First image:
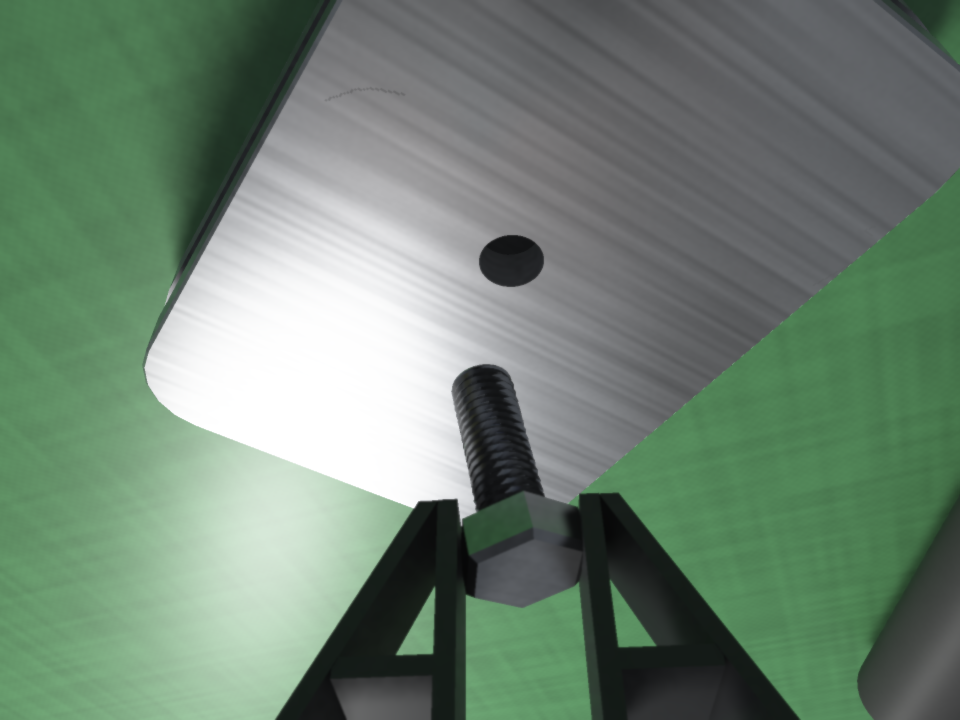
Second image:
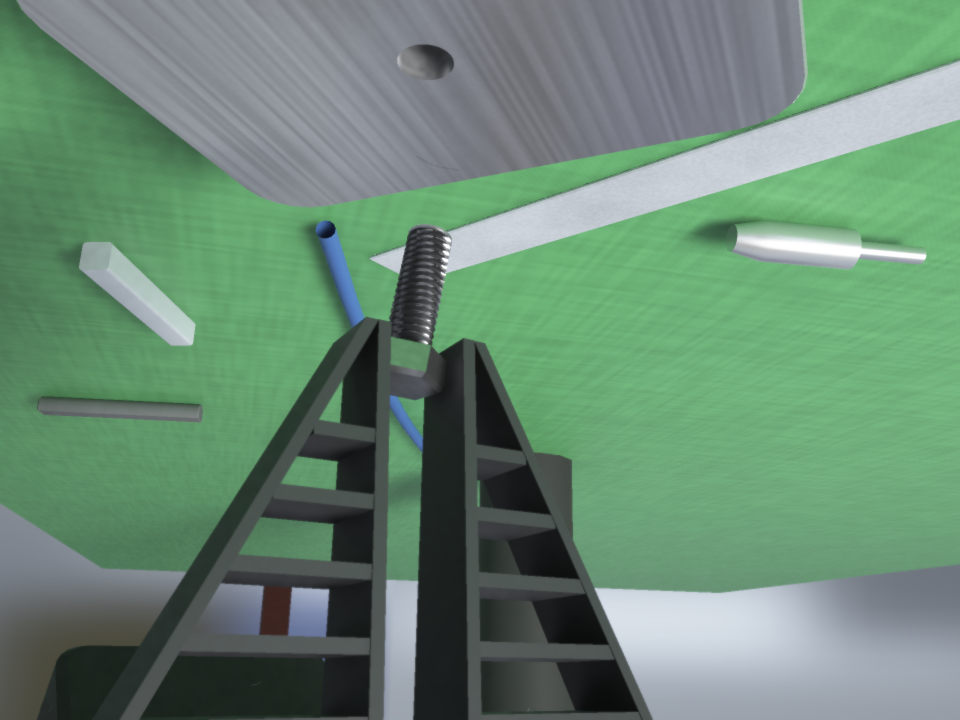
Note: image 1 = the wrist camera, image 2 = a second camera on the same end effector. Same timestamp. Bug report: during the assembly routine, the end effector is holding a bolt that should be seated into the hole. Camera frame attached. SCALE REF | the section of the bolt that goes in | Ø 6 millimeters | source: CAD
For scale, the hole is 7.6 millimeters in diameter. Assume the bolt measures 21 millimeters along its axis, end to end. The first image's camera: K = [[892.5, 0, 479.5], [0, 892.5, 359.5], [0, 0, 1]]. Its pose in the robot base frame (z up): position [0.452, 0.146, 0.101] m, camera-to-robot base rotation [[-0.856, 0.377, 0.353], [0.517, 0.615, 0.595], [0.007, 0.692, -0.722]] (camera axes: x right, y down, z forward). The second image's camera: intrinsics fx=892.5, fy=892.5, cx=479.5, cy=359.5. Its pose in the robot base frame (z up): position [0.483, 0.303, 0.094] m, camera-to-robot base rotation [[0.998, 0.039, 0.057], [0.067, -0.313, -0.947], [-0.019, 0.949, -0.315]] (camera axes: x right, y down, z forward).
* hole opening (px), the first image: (511, 261)
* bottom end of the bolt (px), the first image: (481, 385)
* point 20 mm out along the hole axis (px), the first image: (518, 384)
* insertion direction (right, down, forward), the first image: [-0.01, -0.69, 0.72]
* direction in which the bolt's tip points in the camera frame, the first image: [-0.17, -0.68, 0.72]
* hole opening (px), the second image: (425, 62)
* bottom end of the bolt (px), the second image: (430, 235)
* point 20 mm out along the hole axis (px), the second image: (419, 196)
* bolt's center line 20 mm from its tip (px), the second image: (401, 375)
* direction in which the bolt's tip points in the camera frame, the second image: [0.16, -0.91, 0.39]
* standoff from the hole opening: 23.2 mm
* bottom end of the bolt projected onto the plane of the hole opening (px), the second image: (436, 84)
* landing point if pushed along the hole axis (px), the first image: (479, 239)

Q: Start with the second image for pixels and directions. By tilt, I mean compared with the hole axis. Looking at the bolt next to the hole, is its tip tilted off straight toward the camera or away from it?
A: Its tip is tilted off away from the camera.

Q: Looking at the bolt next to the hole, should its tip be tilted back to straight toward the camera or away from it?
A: Its tip should be tilted back toward the camera.

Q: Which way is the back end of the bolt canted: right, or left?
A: It's canted left.

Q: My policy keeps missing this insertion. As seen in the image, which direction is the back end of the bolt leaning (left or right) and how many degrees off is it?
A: Left, 8 degrees

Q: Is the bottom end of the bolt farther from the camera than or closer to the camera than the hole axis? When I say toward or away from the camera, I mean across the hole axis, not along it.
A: farther

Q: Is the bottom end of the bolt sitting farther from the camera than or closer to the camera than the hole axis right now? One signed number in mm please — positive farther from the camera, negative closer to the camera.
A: 4.5
